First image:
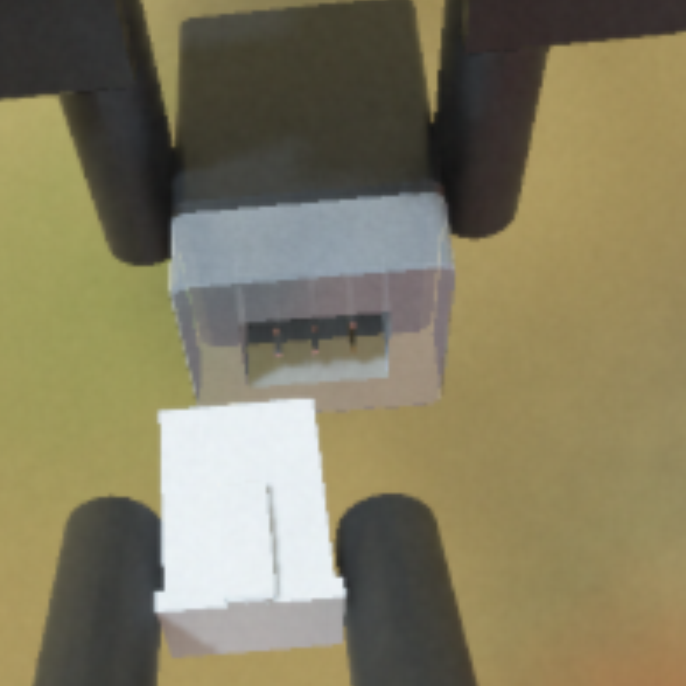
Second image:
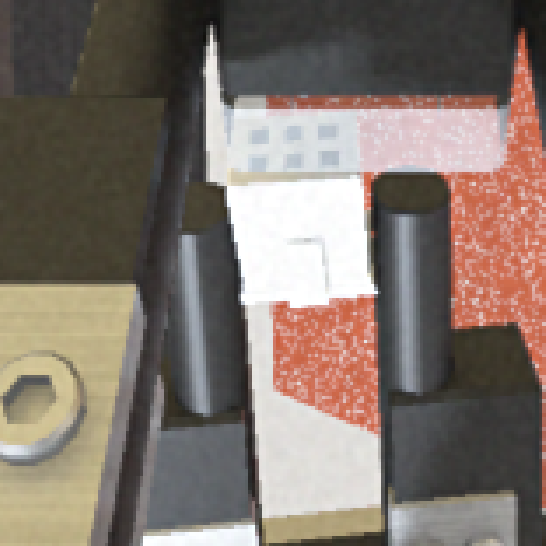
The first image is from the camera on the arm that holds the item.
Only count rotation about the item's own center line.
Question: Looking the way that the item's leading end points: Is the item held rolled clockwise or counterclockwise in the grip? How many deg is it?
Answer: Counterclockwise, 3 degrees
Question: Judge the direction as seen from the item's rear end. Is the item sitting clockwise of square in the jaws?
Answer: No
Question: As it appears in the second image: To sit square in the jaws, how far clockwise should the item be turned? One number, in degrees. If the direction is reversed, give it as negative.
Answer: -3
